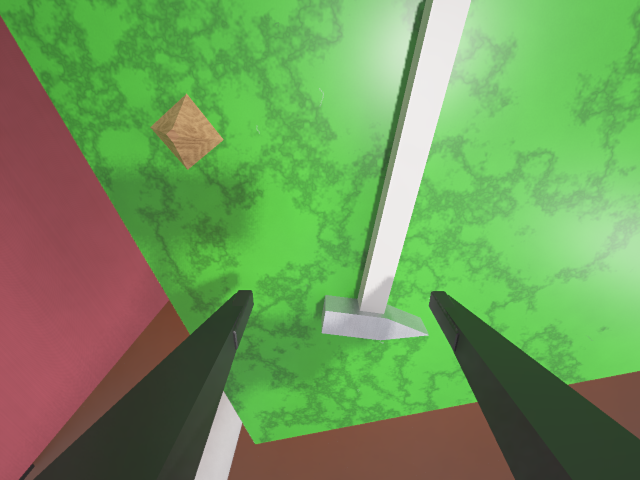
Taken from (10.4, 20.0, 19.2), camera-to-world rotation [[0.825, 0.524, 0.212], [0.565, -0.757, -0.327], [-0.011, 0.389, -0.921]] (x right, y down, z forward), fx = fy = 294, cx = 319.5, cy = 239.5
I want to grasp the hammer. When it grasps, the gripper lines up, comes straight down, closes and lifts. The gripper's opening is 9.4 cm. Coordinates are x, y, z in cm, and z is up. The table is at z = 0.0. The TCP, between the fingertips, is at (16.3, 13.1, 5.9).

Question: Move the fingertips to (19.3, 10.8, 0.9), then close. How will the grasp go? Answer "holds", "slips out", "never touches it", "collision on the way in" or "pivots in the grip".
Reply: holds

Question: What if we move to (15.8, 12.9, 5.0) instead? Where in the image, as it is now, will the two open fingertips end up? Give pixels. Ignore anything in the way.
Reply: (248, 287) and (415, 288)

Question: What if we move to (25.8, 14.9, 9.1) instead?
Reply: (428, 404) and (623, 406)

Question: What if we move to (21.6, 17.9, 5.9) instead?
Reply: (388, 283) and (569, 284)

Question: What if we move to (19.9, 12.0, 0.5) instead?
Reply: (304, 290) and (431, 290)
